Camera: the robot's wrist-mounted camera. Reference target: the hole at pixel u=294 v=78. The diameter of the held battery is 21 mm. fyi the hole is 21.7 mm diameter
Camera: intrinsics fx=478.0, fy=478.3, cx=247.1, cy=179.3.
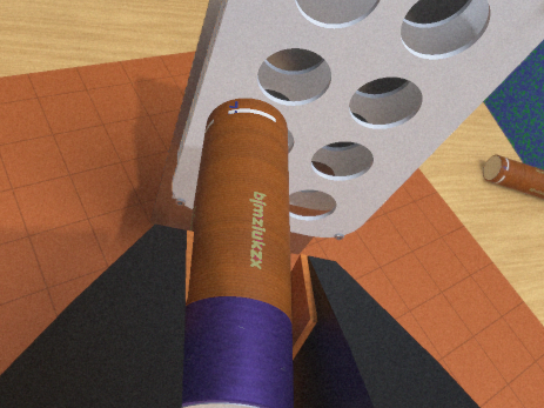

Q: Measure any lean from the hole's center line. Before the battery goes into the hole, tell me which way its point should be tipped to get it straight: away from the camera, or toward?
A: Toward
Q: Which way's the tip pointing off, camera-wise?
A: Away from the camera.
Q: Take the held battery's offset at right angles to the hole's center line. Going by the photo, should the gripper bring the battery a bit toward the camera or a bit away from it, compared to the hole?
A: A bit away from the camera, 3.7 mm.
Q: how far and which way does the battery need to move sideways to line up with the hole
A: 12.3 mm right
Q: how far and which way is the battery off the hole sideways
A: 12.3 mm left
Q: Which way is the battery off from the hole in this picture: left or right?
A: left
